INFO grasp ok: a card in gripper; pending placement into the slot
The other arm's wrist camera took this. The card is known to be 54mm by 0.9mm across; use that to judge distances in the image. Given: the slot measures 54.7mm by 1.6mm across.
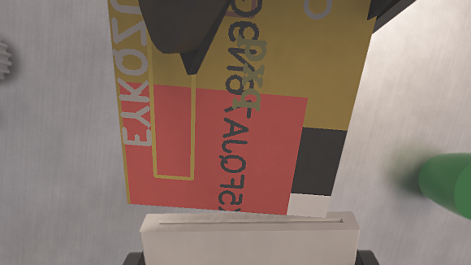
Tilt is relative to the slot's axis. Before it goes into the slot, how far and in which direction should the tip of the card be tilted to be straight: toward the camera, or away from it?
5° toward the camera
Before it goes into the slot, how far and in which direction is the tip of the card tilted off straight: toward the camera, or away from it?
5° away from the camera
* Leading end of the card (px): (227,210)
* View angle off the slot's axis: 60°
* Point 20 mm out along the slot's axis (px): (248,158)
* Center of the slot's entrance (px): (249,221)
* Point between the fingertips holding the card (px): (250,19)
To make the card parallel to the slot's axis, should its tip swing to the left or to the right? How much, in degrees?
Right, 6°
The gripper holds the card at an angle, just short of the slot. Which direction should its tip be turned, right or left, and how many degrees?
Right, 6 degrees
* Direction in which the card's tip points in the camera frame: [-0.09, 0.80, 0.60]
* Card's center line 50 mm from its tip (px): (243,1)
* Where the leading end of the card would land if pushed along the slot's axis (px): (228,236)
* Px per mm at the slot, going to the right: 3.3
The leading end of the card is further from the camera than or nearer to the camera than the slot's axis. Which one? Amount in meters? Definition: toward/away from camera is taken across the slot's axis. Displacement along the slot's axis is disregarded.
Nearer, 0.008 m
